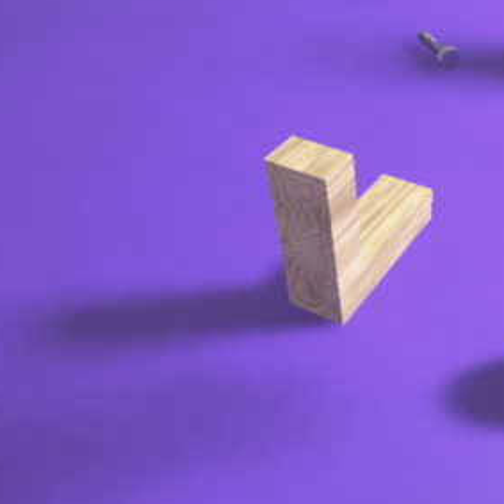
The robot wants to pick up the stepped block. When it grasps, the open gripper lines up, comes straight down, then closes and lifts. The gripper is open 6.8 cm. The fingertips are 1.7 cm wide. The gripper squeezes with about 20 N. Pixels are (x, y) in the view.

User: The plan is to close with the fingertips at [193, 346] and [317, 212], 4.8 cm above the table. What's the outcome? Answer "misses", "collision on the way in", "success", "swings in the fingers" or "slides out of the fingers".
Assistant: collision on the way in
